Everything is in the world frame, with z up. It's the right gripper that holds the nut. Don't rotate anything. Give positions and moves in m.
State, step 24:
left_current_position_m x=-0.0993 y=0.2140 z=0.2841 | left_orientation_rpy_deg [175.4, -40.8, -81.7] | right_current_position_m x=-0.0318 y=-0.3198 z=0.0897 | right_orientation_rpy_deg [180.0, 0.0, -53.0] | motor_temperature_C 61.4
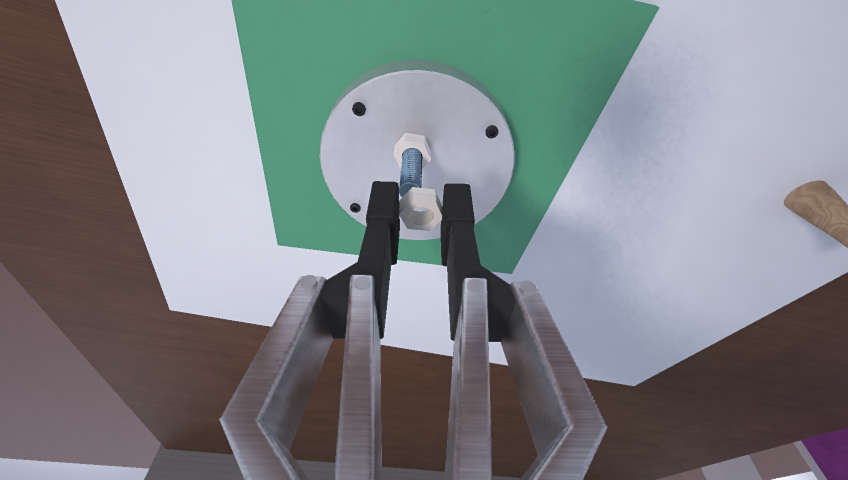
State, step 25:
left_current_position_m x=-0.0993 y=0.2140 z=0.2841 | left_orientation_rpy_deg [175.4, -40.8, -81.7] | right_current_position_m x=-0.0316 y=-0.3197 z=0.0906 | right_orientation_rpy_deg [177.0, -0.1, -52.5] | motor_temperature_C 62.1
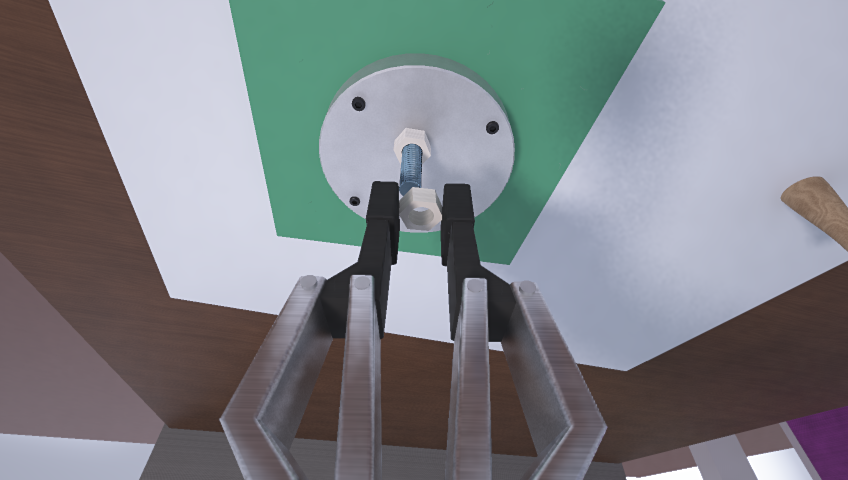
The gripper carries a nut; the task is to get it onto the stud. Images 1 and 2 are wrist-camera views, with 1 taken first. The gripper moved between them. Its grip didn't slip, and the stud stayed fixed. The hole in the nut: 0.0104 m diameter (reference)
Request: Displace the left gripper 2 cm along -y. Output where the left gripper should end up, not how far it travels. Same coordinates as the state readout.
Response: x=-0.0993 y=0.1940 z=0.2841
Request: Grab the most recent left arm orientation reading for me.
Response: [175.4, -40.8, -81.7]
